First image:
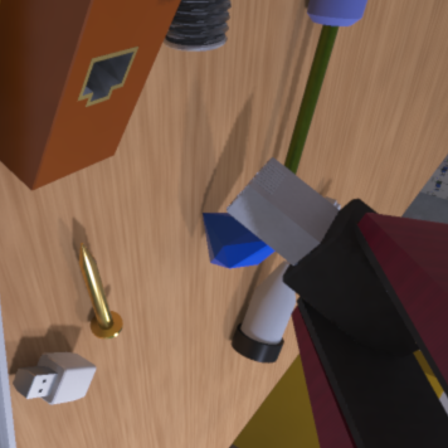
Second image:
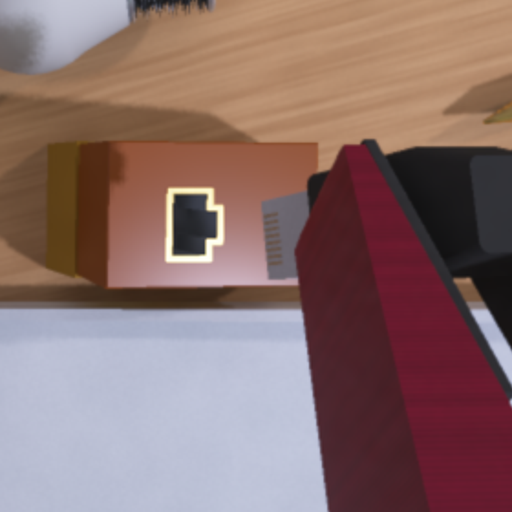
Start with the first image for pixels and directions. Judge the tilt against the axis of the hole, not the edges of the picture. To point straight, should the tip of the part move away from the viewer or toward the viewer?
away
